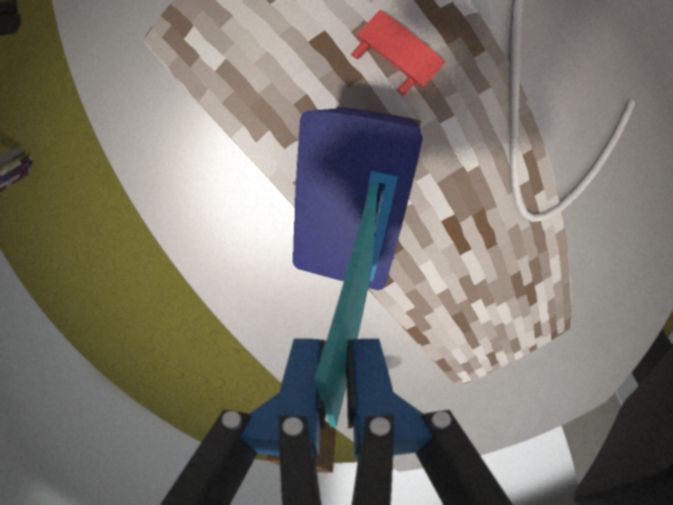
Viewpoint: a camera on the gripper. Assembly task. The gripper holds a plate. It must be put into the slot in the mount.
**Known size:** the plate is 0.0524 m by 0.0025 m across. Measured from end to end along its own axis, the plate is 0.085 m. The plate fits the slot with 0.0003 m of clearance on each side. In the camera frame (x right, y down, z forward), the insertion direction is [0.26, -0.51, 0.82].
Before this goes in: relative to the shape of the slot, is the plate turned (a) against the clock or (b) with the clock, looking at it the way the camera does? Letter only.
a
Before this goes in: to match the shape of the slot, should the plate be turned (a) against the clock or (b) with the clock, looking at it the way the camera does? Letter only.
b
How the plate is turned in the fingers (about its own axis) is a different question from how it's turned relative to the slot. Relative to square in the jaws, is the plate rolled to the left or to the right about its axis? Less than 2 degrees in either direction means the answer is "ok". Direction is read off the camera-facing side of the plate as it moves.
left
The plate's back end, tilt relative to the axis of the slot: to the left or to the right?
right
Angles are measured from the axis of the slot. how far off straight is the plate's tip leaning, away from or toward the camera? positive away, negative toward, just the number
-10°
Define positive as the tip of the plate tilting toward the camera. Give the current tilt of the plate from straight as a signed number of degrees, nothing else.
10
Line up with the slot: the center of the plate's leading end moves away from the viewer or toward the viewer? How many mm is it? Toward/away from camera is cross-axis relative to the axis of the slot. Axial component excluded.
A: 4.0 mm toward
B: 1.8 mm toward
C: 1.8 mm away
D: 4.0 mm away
D
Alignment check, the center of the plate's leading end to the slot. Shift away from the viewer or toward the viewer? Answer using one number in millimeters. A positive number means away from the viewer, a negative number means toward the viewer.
4.0
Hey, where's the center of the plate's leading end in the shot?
(372, 230)
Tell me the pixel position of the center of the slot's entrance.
(372, 231)
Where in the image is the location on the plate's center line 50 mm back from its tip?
(353, 315)
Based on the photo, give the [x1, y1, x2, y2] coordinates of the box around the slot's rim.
[361, 182, 385, 272]
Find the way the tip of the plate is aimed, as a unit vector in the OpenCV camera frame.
[0.23, -0.66, 0.72]
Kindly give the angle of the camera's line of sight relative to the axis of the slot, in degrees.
28 degrees
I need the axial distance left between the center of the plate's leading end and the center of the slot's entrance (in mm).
6.7 mm
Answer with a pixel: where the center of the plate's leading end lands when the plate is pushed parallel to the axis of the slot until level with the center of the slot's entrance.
(374, 225)
